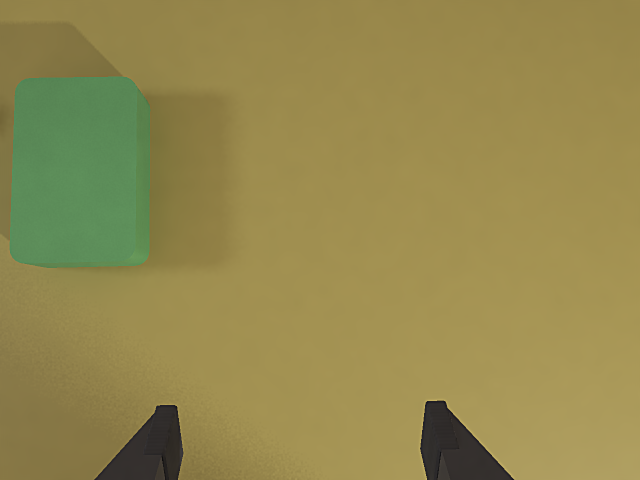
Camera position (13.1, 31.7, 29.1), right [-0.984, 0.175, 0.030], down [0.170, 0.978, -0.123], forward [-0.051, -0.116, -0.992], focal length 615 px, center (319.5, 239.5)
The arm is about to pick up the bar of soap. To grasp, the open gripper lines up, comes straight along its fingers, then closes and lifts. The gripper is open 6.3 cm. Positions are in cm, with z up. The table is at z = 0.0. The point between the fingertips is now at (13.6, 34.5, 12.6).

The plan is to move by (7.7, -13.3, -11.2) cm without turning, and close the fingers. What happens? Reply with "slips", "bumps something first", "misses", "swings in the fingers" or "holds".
holds

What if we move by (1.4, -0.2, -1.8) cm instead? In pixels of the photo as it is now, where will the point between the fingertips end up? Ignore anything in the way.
(252, 417)
